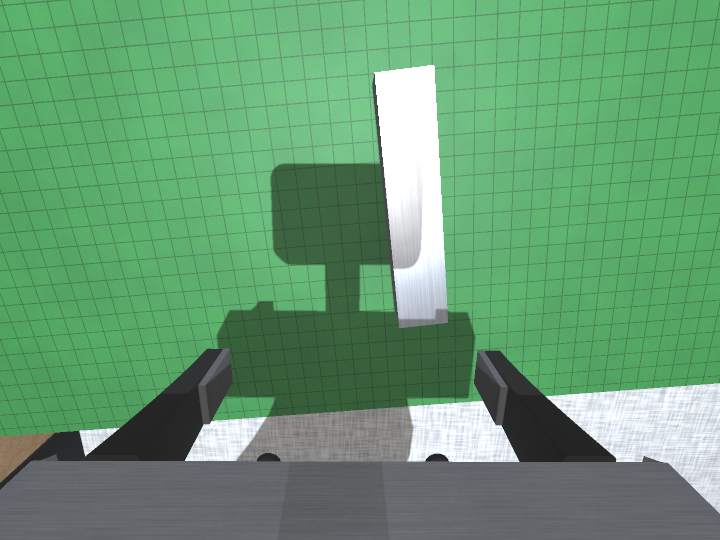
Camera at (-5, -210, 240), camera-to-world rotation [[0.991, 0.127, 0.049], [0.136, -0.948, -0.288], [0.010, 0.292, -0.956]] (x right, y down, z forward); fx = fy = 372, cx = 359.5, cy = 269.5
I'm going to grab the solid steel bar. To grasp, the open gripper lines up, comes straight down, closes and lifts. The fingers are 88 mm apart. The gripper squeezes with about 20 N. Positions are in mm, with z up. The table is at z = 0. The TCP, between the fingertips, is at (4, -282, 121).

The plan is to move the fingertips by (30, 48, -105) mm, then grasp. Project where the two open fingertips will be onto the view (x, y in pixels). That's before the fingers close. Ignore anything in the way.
(342, 205) and (488, 207)

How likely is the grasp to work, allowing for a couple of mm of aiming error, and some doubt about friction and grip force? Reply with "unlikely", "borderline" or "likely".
likely

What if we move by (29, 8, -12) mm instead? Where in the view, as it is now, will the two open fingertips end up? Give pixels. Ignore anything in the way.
(318, 339) and (543, 341)

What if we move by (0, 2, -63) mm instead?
(270, 296) and (439, 297)

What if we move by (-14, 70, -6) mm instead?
(201, 159) and (476, 163)

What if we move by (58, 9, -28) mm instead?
(389, 327) and (590, 328)

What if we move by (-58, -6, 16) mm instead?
(31, 386) and (310, 387)

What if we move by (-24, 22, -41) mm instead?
(208, 266) and (405, 268)

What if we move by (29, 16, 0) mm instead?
(315, 334) and (564, 336)

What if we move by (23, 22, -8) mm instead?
(303, 307) and (542, 309)
